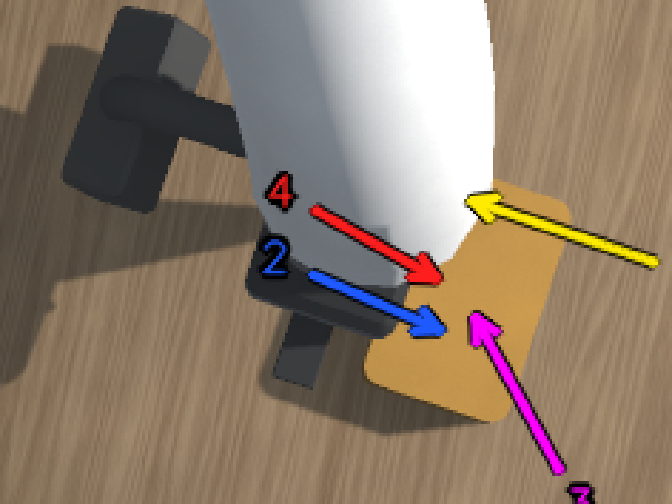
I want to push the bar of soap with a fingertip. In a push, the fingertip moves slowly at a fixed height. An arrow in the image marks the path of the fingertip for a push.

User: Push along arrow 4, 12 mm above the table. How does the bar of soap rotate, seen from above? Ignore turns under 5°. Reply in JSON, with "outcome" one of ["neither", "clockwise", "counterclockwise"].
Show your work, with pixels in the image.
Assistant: The push goes from [315, 210] to [436, 278].
In the image, it goes mostly right.
The center of mass is at [464, 294].
The push's line passes through the center of mass.
Pushing right, through the center of mass, slides it with almost no turn.
Answer: {"outcome": "neither"}
